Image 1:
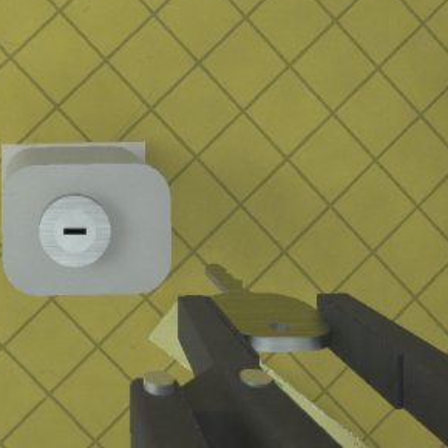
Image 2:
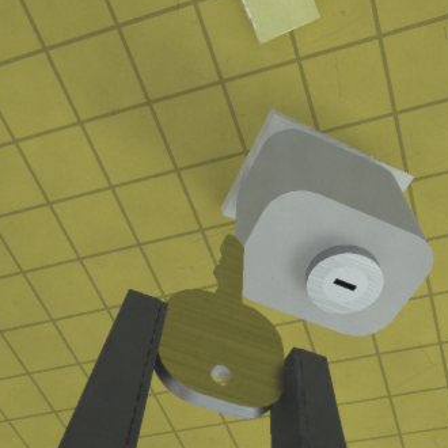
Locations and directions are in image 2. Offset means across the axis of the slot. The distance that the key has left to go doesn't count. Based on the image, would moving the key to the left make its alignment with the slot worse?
Yes
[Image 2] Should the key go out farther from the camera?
Yes
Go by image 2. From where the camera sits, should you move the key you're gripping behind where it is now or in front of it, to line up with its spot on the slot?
Behind
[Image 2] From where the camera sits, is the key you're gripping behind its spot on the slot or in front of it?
In front
